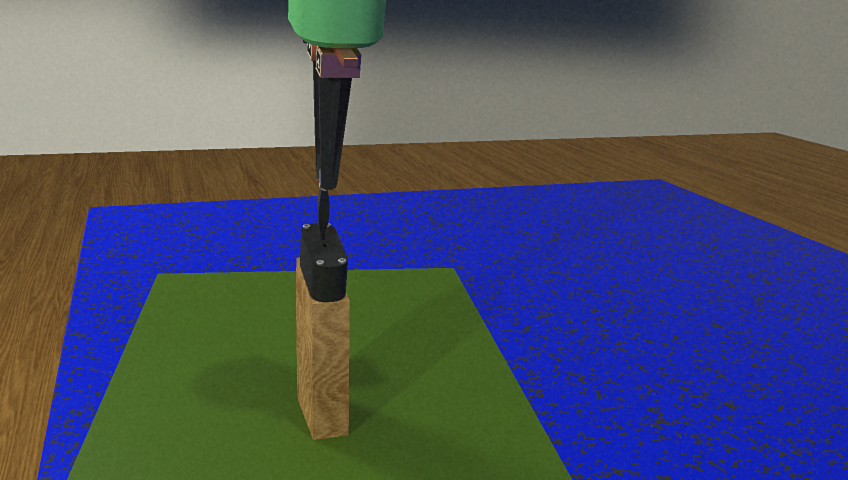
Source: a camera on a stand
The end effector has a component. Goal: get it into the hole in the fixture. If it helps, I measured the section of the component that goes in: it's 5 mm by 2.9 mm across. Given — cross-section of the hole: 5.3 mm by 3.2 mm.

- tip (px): (322,238)
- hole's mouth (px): (325,245)
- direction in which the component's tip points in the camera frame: [-0.09, 0.89, 0.45]
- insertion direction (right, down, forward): [-0.10, 0.86, 0.50]
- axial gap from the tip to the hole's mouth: 0.3 mm
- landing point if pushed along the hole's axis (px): (322,238)
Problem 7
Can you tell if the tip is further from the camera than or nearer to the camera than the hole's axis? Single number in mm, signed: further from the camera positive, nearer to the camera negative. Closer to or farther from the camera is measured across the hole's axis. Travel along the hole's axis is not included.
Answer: 9.1
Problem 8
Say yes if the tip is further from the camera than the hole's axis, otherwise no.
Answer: yes
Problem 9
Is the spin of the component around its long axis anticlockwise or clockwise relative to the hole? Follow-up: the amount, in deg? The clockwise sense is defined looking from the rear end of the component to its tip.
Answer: Can't tell exactly from this view: somewhere between 10° clockwise and 59° anticlockwise. A closer look or another angle would help.
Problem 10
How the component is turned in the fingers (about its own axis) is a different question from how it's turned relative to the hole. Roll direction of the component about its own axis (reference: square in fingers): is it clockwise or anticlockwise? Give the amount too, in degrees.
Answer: Unclear from this view: probably between 12° clockwise and 57° anticlockwise. I'd look again from closer, or from another side.
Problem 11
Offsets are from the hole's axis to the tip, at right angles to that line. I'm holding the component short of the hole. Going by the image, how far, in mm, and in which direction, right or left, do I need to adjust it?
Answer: 2.6 mm, right
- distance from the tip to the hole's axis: 9.5 mm
